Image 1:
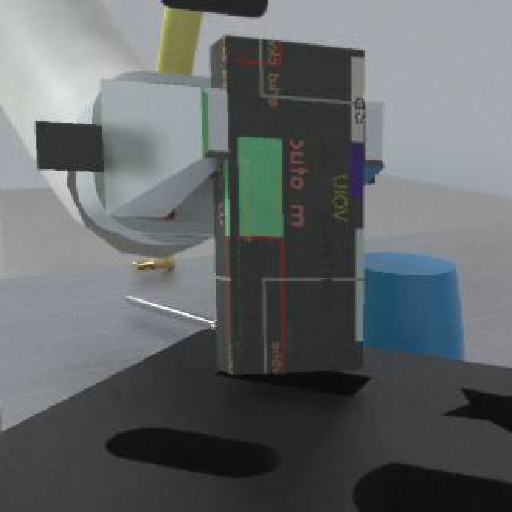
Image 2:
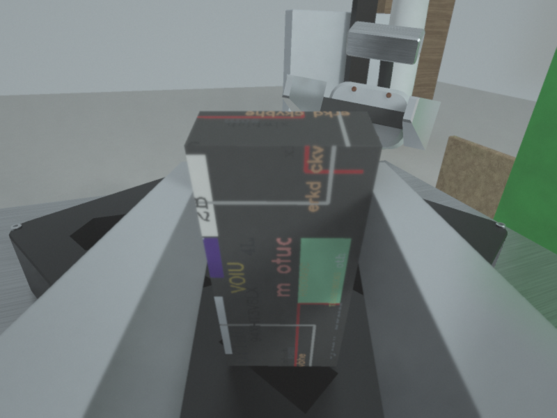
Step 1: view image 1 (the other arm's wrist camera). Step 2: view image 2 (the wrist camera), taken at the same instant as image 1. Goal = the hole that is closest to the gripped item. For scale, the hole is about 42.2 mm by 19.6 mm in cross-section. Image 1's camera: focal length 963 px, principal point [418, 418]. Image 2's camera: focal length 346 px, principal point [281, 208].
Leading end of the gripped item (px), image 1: [290, 368]
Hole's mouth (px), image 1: [294, 376]
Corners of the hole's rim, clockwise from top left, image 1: [213, 375], [242, 357], [372, 377], [351, 397]
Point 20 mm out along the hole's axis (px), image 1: [296, 310]
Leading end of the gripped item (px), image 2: [282, 344]
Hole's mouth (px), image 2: [276, 356]
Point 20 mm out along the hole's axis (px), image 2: [277, 317]
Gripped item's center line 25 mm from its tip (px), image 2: [282, 305]
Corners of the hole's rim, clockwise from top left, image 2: [218, 341], [254, 314], [338, 373], [305, 414]
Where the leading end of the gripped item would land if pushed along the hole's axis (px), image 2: [282, 351]
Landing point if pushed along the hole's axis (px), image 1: [290, 379]

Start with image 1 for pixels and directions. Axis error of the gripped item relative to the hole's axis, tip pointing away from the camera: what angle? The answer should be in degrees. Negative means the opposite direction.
-10.9

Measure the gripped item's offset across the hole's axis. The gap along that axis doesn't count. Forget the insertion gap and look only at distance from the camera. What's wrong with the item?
Too close to the camera.

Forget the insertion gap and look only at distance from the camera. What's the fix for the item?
Move it away from the camera.

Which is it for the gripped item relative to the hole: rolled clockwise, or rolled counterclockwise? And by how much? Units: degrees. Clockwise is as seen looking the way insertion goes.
40.4 degrees counterclockwise

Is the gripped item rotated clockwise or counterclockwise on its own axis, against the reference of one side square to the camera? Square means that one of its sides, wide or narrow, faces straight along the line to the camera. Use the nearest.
Counterclockwise

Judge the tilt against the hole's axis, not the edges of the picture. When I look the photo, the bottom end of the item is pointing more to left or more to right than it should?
right

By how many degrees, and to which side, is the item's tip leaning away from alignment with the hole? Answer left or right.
2.0 degrees, right

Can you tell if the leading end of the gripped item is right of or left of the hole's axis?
Left

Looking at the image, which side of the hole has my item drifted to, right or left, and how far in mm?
Left, 1.2 mm

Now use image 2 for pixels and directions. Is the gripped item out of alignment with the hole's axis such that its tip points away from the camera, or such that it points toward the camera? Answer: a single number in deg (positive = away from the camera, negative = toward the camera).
11.0

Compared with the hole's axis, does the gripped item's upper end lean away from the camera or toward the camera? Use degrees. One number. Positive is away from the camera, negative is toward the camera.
-11.0
